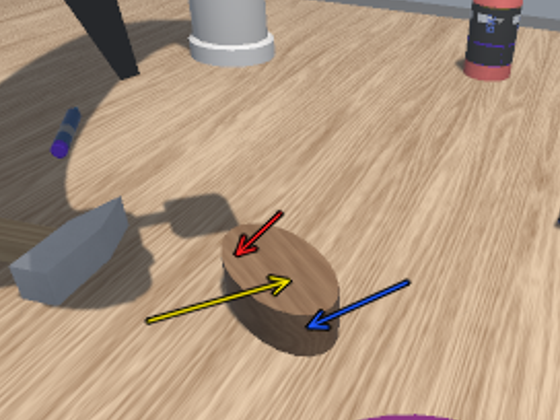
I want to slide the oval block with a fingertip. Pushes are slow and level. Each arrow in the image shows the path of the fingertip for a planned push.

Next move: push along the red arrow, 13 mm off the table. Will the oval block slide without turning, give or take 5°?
No
